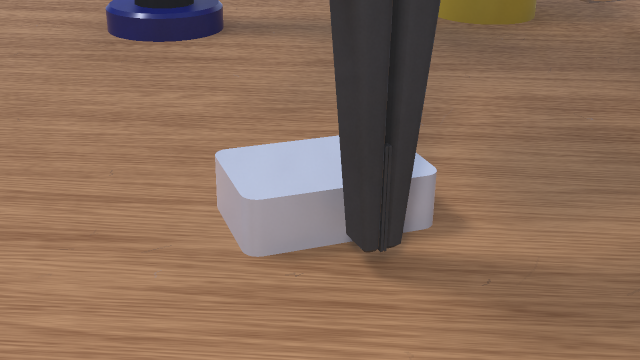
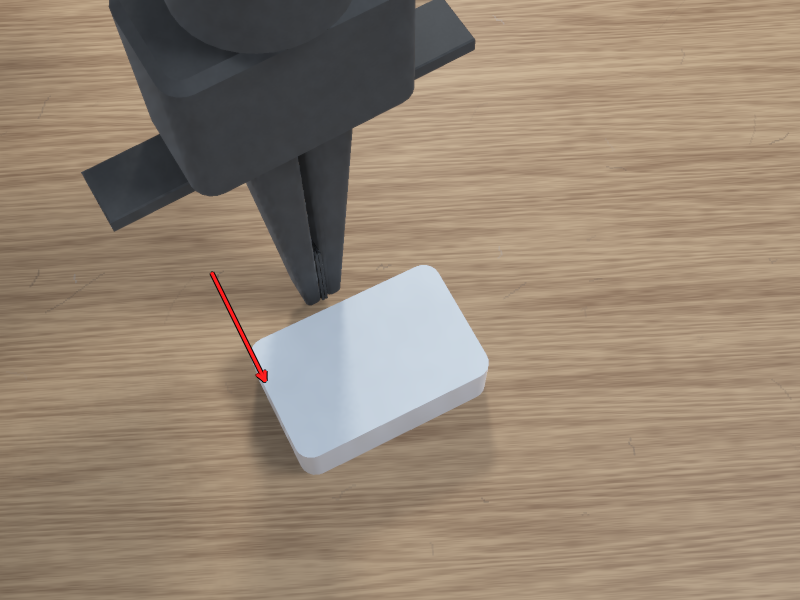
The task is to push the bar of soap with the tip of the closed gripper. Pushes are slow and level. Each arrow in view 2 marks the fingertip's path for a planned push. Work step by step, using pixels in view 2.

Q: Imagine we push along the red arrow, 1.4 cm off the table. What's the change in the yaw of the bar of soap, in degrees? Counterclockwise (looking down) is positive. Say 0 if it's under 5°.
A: Center of mass: (370, 368)
Path: (212, 273) to (264, 380)
Looking along the push, its line passes 3.8 cm right of the center of mass.
Pushing on the right turns it counterclockwise.
Answer: 18
